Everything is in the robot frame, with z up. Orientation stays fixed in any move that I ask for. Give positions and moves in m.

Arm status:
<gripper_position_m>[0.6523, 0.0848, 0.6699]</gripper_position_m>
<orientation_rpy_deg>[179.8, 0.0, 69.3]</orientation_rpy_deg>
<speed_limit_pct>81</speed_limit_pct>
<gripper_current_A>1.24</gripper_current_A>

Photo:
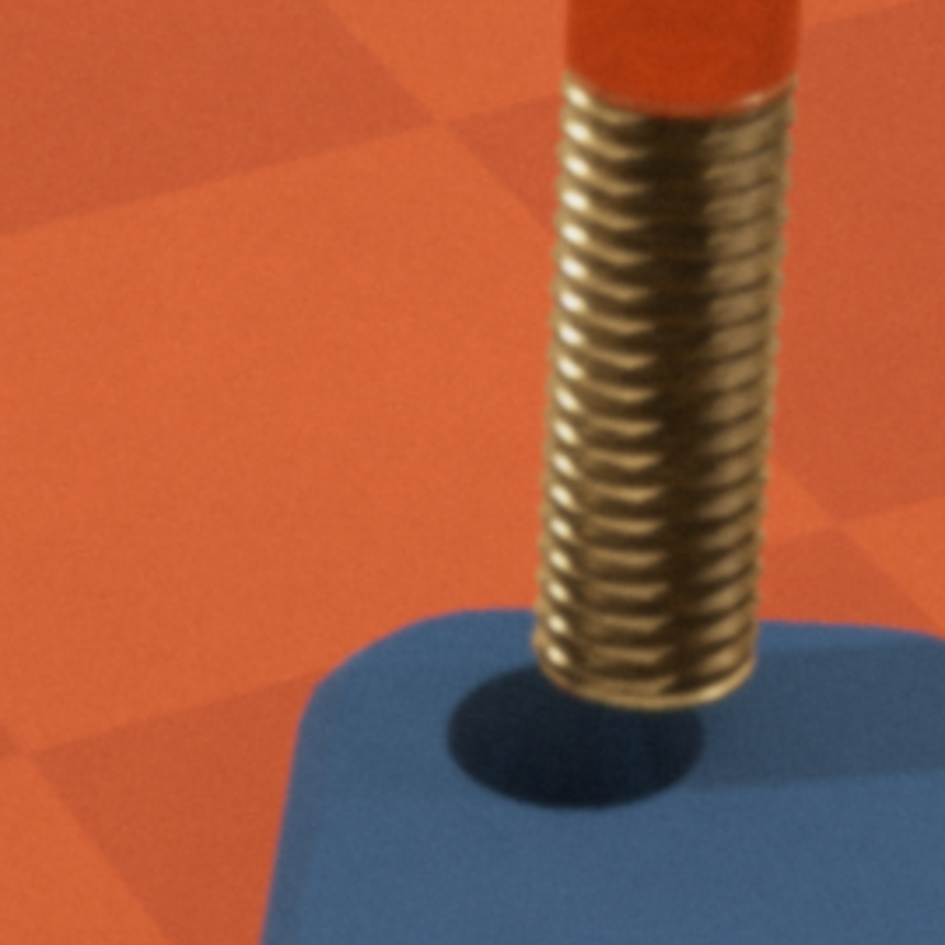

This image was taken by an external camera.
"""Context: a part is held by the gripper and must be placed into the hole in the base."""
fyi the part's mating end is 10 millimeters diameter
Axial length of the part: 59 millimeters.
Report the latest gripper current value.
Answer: 1.24 A

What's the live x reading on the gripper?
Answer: 0.6523
